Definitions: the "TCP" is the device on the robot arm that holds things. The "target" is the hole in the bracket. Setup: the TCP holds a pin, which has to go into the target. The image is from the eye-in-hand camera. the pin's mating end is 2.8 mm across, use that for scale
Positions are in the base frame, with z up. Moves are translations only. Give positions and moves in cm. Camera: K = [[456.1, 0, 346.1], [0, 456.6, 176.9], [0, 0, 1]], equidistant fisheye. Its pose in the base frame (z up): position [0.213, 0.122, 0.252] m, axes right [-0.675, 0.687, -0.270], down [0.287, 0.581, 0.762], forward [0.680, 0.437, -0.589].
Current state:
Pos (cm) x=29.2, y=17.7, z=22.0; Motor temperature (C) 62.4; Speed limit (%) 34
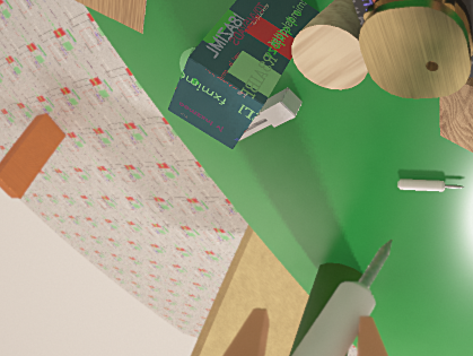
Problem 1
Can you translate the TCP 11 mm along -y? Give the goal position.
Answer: x=29.2, y=16.6, z=22.0
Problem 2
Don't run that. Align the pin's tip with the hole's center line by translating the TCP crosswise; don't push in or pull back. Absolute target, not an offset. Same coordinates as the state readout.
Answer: x=29.5, y=17.9, z=22.0
